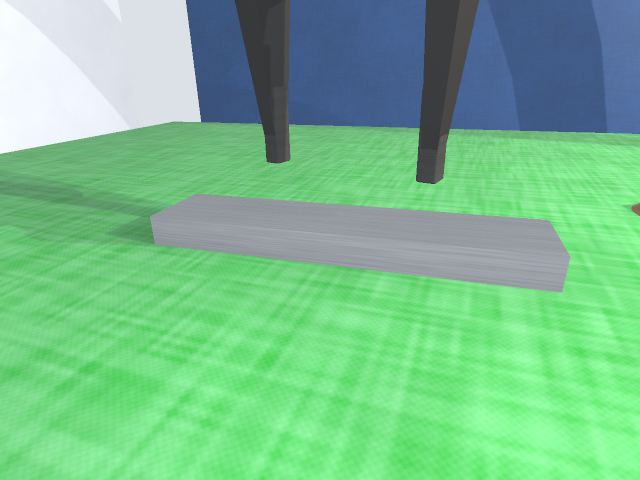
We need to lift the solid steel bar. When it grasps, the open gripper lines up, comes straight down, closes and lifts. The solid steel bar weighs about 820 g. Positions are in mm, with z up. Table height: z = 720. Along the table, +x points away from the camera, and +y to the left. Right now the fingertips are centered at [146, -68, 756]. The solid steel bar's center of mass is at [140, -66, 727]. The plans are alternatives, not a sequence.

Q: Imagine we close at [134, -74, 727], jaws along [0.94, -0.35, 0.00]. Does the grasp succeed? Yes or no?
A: Yes

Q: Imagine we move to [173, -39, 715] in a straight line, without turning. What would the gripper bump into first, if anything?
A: The solid steel bar

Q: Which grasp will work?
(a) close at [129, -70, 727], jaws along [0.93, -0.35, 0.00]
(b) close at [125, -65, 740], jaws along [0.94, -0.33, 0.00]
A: (a)

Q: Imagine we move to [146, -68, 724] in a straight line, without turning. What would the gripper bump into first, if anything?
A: The solid steel bar

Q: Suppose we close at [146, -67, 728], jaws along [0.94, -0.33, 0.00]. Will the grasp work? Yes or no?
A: Yes

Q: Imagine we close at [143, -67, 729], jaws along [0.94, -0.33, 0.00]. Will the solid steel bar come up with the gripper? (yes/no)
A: yes
